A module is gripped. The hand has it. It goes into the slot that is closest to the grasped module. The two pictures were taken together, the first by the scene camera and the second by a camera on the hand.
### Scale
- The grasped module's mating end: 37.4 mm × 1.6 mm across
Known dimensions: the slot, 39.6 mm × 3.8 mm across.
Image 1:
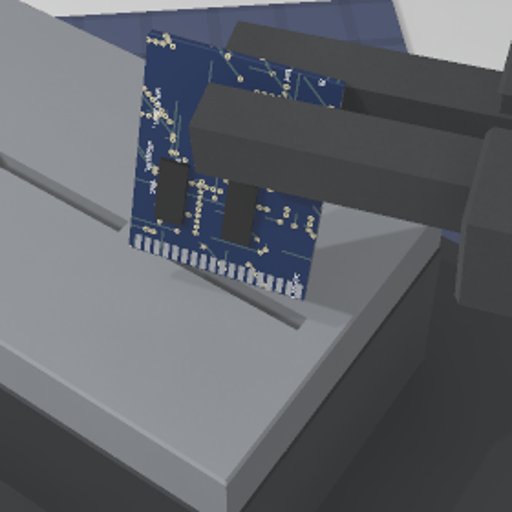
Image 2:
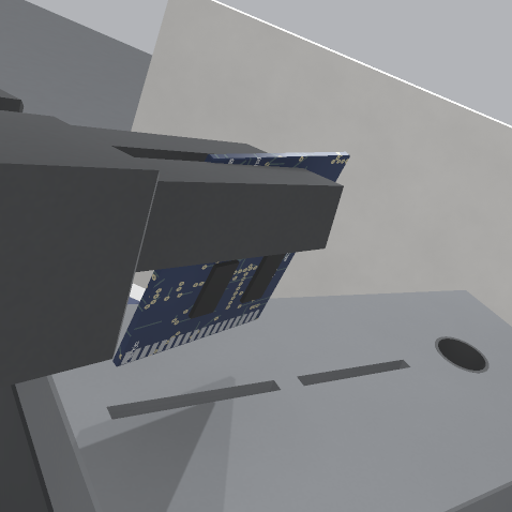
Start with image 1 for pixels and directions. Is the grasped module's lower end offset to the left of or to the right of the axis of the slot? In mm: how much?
1.4 mm left

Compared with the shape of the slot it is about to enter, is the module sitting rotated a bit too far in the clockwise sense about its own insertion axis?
No

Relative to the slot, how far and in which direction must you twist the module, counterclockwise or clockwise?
Twist it 16° clockwise.

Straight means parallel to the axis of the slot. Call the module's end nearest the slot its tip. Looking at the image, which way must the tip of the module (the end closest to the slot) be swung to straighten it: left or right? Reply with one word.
right

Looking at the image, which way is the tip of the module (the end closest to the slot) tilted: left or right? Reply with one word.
left

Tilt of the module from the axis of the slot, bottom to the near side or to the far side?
near side

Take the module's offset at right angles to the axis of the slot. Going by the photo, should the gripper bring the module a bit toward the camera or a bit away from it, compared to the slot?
A bit away from the camera, 7.1 mm.

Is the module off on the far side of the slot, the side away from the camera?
No

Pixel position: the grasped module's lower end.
(215, 271)

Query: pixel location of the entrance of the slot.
(223, 280)

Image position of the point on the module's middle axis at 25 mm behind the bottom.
(229, 171)

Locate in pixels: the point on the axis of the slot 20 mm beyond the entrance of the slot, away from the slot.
(222, 217)

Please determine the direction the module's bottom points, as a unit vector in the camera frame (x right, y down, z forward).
[-0.11, 0.85, 0.52]

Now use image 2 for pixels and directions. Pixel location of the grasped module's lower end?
(193, 338)

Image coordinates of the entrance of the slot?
(202, 397)

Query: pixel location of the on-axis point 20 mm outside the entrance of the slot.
(229, 322)

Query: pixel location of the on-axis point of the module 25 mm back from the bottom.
(237, 254)

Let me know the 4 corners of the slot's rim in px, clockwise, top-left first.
(106, 406), (273, 380), (281, 389), (112, 419)

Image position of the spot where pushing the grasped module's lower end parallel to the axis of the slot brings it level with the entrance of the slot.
(178, 380)

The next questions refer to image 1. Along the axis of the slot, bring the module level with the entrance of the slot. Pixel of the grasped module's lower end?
(216, 307)
